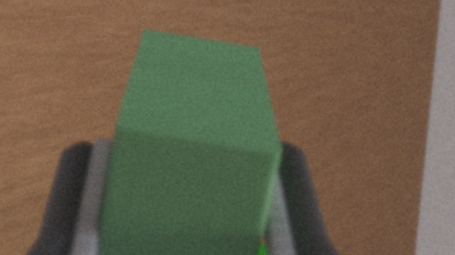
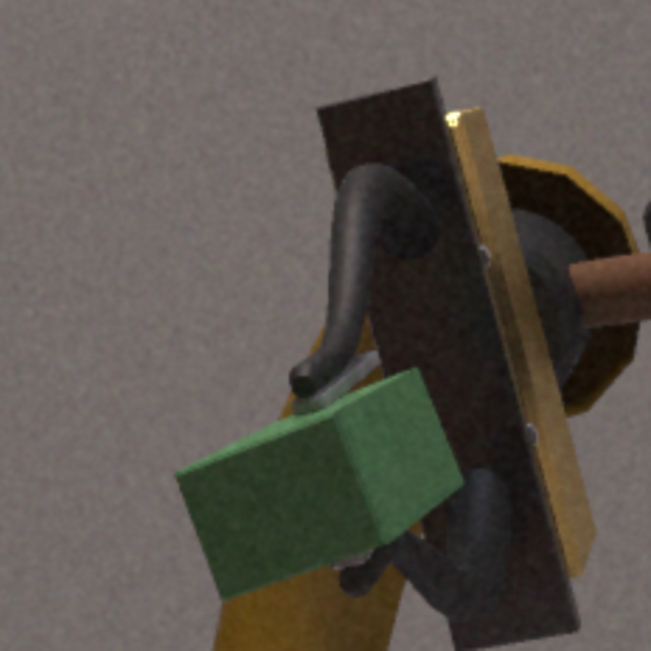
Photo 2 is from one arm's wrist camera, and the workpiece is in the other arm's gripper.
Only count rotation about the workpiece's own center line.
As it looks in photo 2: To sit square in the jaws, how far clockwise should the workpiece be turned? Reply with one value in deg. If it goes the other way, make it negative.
9
